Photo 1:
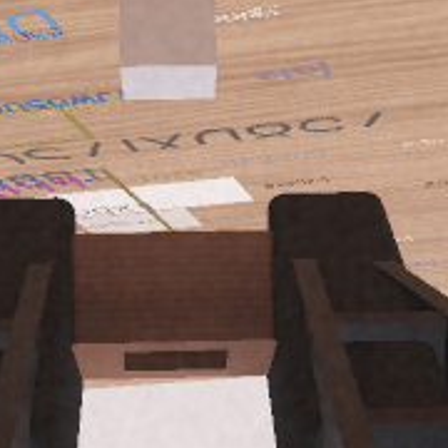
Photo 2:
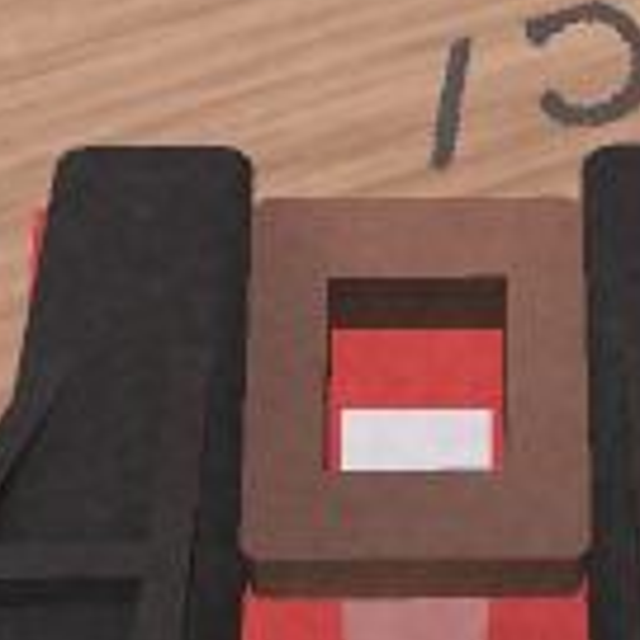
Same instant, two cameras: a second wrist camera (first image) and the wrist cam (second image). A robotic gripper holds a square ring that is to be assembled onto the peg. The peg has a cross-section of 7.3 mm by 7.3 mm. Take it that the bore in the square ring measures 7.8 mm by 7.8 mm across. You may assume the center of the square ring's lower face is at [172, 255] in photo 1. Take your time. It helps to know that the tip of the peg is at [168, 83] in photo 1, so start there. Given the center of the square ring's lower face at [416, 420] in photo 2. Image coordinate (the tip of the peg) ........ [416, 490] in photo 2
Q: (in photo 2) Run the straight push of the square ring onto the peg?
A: Yes. It's lined up and straight, so guide it straight on.
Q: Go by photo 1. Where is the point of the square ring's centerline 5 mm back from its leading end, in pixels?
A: [174, 320]
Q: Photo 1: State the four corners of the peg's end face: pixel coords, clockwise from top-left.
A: [120, 66], [216, 65], [214, 98], [123, 99]
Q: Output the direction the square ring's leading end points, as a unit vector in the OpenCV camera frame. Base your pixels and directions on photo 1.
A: [-0.03, -0.98, 0.18]
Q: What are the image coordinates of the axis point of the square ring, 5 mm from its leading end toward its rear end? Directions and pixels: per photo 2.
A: [416, 390]
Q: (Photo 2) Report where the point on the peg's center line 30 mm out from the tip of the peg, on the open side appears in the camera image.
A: [416, 313]
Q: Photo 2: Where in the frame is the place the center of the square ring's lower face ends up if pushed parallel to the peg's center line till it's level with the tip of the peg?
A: [416, 494]
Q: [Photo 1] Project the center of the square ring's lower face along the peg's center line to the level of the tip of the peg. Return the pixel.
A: [168, 82]
